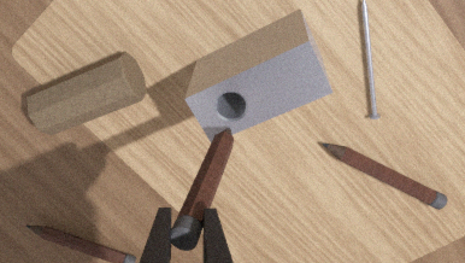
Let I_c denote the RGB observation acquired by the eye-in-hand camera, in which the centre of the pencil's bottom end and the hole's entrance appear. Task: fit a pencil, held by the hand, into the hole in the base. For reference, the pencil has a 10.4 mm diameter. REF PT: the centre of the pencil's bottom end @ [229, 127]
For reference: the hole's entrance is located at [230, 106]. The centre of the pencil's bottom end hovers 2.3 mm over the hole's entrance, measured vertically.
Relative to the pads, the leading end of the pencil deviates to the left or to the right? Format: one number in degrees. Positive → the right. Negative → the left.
15
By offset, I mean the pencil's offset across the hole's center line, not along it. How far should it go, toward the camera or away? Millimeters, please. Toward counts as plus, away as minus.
+10.8 mm
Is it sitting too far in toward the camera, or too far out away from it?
Too far out away from it
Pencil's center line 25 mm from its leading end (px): [219, 152]
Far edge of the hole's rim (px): [229, 119]
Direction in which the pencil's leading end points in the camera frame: [0.27, -0.47, 0.84]
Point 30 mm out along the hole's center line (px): [227, 136]
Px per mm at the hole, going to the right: 2.0
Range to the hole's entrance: 24.1 cm
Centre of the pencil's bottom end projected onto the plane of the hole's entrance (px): [229, 125]
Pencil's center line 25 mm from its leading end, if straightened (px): [226, 153]
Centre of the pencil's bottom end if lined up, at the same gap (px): [230, 108]
